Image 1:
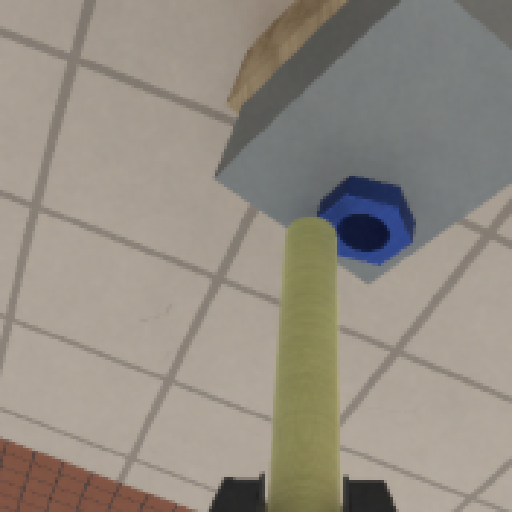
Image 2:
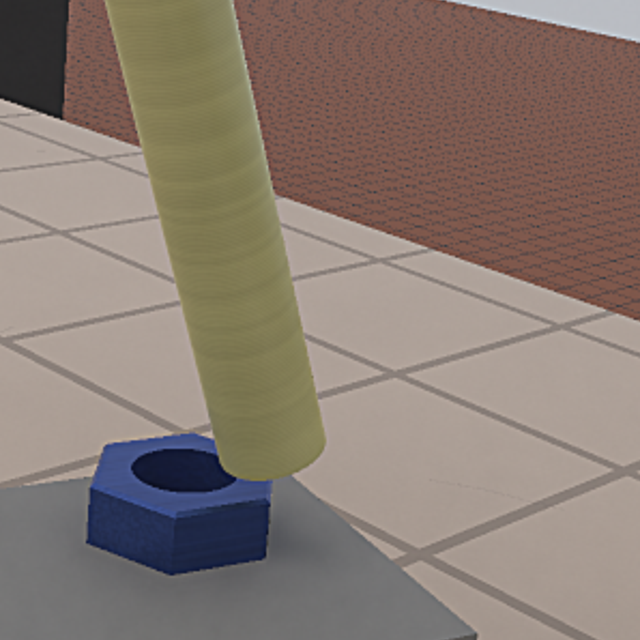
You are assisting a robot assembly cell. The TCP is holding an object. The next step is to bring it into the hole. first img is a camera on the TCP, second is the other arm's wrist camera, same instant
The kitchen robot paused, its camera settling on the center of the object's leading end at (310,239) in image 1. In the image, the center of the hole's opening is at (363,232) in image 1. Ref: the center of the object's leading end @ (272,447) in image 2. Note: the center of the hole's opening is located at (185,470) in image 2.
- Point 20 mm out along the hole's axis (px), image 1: (346,308)

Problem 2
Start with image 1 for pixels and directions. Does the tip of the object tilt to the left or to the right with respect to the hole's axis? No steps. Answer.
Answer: Left

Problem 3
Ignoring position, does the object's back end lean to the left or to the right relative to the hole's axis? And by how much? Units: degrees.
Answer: Right, 7 degrees
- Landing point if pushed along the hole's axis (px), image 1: (315,220)
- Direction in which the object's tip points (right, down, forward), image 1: [0.02, -0.63, 0.78]

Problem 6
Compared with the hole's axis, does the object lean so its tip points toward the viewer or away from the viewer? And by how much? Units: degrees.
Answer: Away, 18 degrees
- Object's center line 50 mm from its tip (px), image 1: (306,397)
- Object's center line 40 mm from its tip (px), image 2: (179,43)
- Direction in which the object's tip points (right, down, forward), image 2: [0.17, 0.88, 0.45]
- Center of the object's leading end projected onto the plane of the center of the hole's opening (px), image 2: (268,499)

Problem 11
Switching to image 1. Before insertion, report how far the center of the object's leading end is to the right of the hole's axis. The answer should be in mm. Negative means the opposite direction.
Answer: -10

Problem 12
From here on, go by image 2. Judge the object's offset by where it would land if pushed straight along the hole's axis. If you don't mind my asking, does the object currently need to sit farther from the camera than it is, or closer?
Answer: farther

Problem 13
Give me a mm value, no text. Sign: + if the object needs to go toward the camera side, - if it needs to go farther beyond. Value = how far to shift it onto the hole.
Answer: -5
